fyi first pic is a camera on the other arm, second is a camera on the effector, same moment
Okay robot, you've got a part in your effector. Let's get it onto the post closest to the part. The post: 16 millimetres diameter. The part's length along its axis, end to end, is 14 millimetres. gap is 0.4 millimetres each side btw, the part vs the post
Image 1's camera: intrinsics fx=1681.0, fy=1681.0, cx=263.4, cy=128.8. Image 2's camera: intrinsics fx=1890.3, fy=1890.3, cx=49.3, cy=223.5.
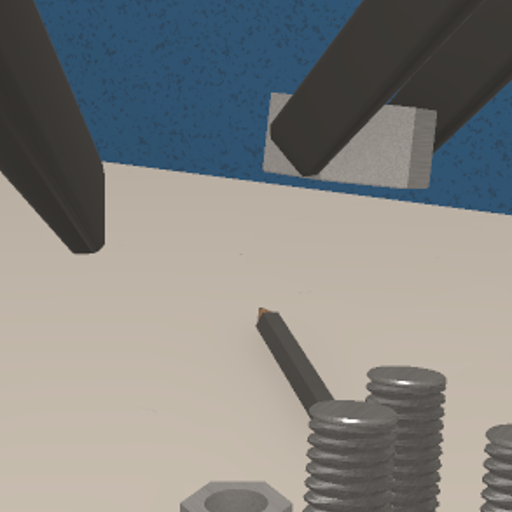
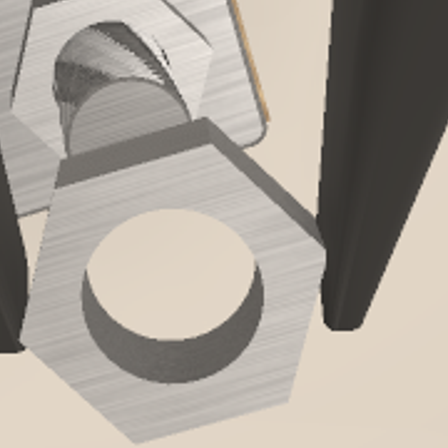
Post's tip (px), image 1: (353, 409)
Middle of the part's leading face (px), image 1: (346, 180)
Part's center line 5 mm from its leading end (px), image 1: (349, 151)
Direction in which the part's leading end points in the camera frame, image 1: [-0.11, 0.99, 0.01]
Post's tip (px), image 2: (130, 141)
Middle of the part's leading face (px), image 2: (170, 259)
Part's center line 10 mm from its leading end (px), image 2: (171, 286)
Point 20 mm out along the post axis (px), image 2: (142, 179)
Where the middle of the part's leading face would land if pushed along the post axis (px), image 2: (142, 170)
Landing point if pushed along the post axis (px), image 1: (332, 407)

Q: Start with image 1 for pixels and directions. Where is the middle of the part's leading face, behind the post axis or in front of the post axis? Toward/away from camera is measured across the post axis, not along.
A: Behind

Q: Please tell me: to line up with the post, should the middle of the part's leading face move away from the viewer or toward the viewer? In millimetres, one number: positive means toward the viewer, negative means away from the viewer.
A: 0.8

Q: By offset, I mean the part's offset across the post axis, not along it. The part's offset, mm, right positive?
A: -3.7 mm

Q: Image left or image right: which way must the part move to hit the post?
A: Image right

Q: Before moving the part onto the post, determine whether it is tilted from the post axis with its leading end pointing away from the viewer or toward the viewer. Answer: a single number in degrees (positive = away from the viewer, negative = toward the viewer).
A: -3

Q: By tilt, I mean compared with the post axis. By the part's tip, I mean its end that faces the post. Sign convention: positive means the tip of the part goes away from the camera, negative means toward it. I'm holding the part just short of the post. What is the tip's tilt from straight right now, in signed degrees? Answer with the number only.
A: -3

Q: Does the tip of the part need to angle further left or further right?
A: Further right

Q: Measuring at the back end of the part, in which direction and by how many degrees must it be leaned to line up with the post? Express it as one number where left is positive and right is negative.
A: +3°

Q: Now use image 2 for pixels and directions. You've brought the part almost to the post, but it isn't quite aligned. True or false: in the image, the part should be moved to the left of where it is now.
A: True

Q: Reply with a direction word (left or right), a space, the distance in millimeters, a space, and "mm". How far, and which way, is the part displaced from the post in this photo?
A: right 1.4 mm
